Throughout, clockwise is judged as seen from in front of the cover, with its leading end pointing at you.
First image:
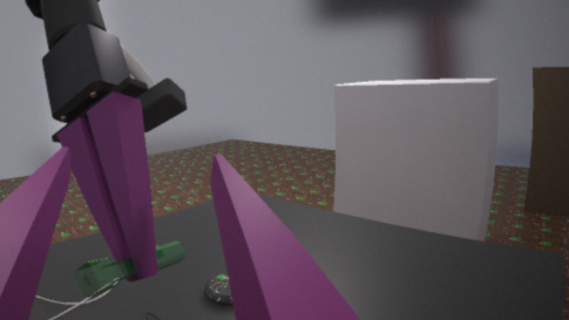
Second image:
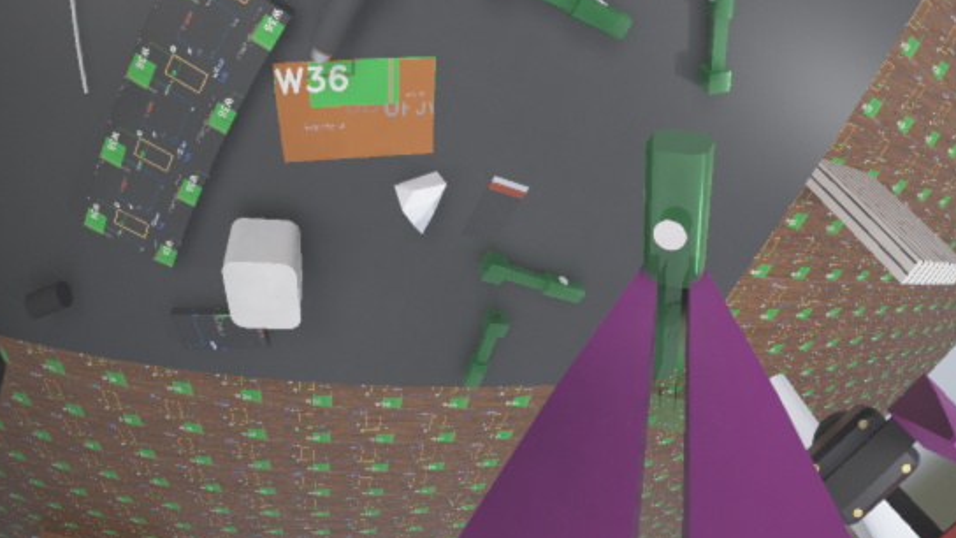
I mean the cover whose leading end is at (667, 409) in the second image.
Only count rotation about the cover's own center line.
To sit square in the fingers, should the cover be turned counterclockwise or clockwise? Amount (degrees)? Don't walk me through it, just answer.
Clockwise, 11 deg
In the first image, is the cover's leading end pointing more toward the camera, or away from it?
Toward
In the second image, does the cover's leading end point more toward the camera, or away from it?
Away
